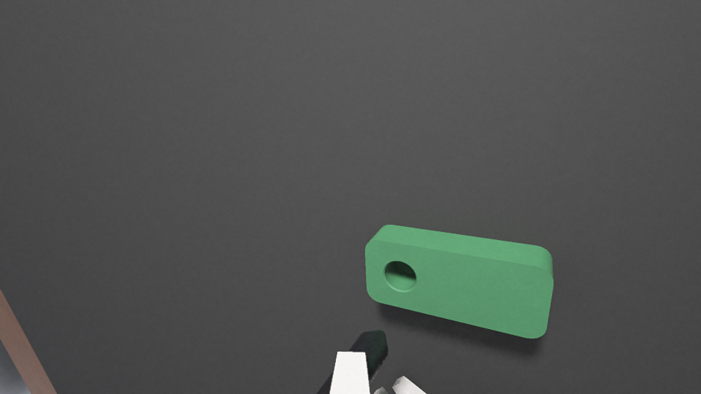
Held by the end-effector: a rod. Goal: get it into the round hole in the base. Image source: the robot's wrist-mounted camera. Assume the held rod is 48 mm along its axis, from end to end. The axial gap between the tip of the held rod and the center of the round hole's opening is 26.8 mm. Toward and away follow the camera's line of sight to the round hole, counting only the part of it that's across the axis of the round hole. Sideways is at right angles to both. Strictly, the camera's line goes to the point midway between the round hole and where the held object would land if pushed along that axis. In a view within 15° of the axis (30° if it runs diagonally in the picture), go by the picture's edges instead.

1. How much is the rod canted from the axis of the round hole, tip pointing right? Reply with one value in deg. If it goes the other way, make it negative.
3
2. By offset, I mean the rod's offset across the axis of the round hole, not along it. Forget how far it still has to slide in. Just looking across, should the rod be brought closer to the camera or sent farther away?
closer
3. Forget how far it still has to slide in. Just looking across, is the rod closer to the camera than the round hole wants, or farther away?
farther away
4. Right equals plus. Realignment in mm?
-5.1 mm
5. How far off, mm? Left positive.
-5.1 mm
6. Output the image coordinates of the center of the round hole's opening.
[399, 276]
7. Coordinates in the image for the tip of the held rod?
[381, 333]
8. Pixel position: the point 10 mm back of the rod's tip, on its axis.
[369, 351]
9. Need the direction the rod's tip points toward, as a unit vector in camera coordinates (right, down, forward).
[0.48, -0.32, 0.81]
